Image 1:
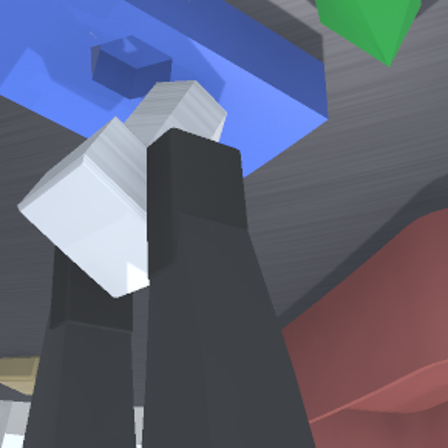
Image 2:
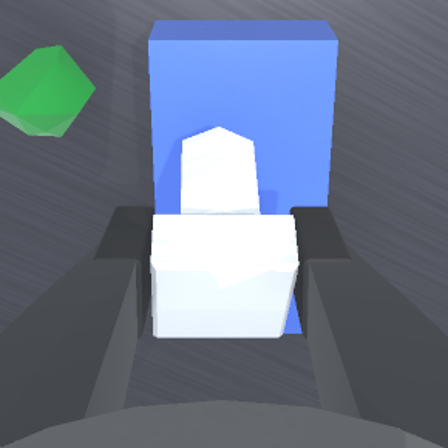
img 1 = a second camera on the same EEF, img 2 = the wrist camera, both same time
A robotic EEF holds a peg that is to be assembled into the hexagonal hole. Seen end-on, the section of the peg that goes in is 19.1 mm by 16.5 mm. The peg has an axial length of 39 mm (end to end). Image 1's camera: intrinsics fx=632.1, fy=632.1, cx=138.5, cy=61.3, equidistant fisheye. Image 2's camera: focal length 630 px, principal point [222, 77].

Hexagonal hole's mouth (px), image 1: [130, 69]
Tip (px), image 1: [187, 113]
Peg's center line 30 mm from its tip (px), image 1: [122, 206]
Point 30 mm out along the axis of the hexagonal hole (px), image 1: [105, 186]
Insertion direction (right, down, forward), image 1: [0.15, -0.70, 0.70]
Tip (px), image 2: [216, 154]
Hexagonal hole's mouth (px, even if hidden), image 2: [216, 203]
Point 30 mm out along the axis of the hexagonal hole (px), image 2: [214, 280]
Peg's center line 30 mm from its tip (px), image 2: [220, 266]
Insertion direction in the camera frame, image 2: [0.00, -0.35, 0.94]
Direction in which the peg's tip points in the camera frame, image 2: [-0.03, -0.66, 0.75]
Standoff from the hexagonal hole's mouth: 0.004 m
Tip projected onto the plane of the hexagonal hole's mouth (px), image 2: [216, 148]
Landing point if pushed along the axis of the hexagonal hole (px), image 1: [189, 101]

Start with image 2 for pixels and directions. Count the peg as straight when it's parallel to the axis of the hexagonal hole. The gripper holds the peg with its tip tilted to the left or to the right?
The tip is tilted to the left.

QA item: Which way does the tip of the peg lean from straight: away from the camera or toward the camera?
The tip leans 21° toward the camera.

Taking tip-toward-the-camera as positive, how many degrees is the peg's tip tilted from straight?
21 degrees

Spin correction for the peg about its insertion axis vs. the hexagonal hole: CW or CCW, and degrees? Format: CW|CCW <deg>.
CCW 3

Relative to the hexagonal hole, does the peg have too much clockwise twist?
Yes.

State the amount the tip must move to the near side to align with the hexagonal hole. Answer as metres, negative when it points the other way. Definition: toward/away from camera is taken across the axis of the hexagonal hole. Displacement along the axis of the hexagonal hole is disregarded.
-0.015

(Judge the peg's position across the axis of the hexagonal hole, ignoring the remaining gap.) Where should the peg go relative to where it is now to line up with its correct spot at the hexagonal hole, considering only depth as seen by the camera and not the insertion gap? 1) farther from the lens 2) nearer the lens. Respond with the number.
1

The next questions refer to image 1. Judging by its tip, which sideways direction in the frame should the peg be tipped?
Left

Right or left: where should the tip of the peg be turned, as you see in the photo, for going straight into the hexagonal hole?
left
